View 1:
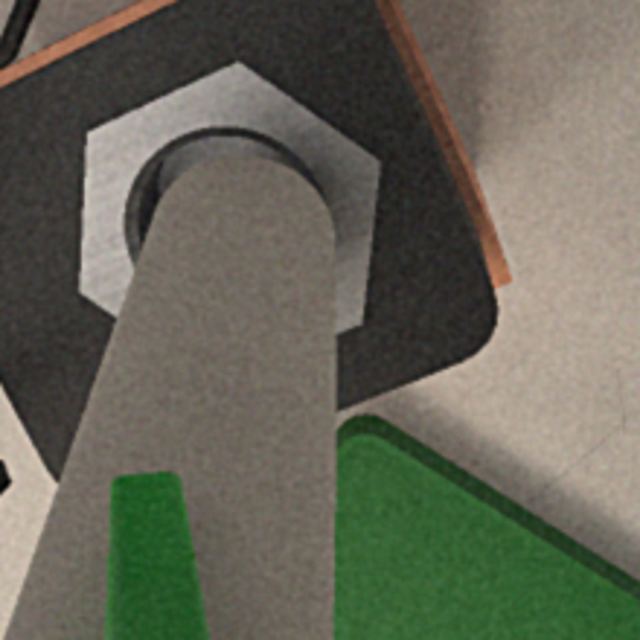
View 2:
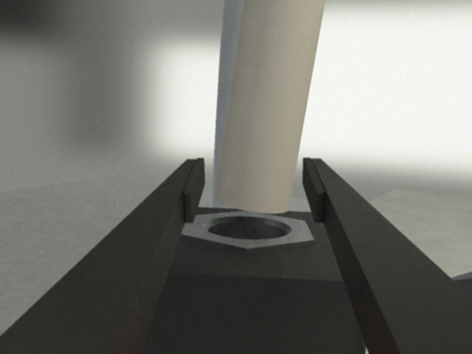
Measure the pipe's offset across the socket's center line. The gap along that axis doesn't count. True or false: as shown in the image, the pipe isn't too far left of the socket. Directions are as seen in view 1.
True

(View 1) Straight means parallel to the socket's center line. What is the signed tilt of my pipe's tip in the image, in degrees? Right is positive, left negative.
-4°

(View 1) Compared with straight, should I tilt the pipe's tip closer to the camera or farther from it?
Farther from the camera.

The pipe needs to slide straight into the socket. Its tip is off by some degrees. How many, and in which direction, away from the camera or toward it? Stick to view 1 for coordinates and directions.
5 degrees, toward the camera.

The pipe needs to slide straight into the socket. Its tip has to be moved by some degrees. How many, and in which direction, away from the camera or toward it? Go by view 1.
5 degrees, away from the camera.

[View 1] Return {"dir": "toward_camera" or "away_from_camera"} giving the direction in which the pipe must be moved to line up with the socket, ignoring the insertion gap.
{"dir": "away_from_camera"}
